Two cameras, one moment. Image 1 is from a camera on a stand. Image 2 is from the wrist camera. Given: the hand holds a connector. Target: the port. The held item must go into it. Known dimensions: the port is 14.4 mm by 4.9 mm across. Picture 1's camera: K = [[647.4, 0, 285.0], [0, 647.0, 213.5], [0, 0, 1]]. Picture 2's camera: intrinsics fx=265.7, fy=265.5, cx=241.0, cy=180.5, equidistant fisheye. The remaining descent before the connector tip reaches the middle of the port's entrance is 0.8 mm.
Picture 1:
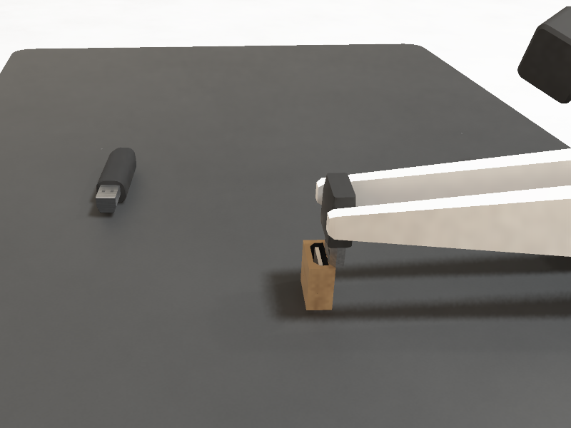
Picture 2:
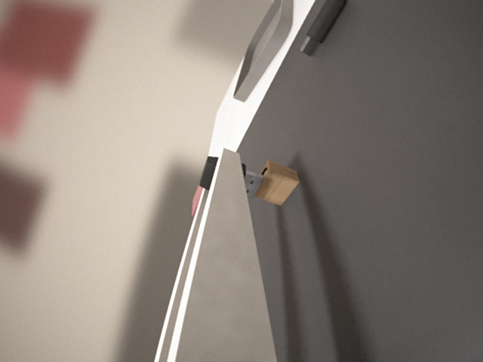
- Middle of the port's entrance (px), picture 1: [318, 253]
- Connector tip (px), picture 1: [333, 255]
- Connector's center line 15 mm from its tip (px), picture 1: [337, 218]
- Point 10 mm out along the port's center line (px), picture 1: [320, 228]
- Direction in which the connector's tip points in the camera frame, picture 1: [-0.05, 0.83, 0.56]
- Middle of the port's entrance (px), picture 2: [260, 178]
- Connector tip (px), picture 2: [257, 186]
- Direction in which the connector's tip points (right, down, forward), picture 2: [0.94, 0.26, 0.21]
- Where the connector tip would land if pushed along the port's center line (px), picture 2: [258, 186]
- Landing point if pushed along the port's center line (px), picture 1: [332, 257]
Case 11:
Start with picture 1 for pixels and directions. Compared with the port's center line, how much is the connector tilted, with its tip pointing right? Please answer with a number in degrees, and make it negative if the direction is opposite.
-1
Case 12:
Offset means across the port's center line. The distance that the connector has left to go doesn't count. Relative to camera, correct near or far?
Far
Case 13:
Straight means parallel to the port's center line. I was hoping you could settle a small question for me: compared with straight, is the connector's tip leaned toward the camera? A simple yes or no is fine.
No
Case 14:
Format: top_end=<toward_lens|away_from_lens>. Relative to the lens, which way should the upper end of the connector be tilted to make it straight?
top_end=away_from_lens
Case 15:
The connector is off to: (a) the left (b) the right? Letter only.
b
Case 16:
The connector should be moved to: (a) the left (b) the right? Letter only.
a
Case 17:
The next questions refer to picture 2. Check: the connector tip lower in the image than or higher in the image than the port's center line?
Lower
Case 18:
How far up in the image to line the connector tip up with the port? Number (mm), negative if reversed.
4.4
